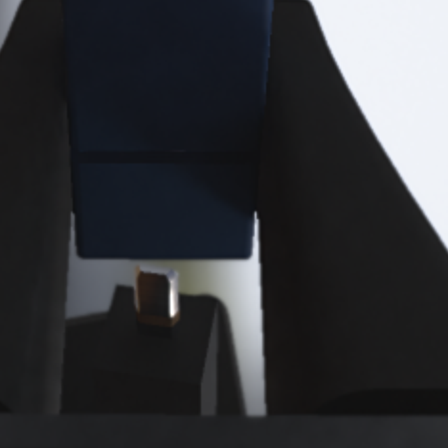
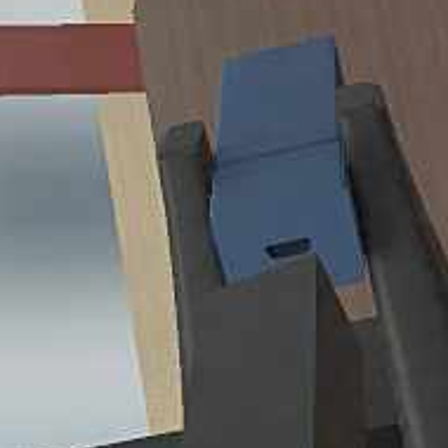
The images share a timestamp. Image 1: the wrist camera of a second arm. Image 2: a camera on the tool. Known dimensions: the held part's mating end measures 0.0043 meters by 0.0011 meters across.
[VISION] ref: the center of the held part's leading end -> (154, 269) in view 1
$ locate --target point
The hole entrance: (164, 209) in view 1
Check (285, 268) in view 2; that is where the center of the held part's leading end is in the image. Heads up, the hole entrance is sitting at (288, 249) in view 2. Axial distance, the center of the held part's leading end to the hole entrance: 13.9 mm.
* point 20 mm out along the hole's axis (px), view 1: (163, 358)
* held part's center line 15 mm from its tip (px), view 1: (157, 364)
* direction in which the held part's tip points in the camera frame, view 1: [-0.01, -0.77, -0.63]
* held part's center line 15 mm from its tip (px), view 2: (281, 356)
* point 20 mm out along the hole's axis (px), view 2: (290, 356)
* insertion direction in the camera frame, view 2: [0.01, -0.63, 0.78]
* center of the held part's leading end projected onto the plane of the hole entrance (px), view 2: (285, 198)
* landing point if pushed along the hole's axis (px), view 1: (154, 161)
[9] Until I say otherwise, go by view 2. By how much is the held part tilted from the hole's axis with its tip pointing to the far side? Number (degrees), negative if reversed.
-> 0.8
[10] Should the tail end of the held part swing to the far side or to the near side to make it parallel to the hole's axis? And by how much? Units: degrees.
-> 0.8° to the far side
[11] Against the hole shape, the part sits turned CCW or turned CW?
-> CCW
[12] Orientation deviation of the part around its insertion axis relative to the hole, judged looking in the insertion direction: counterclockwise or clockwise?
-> counterclockwise
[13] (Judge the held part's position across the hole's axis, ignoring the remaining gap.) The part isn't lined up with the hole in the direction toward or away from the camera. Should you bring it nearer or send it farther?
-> Farther
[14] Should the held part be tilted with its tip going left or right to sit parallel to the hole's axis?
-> left
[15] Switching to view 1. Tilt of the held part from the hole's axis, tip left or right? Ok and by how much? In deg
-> 1.4° left
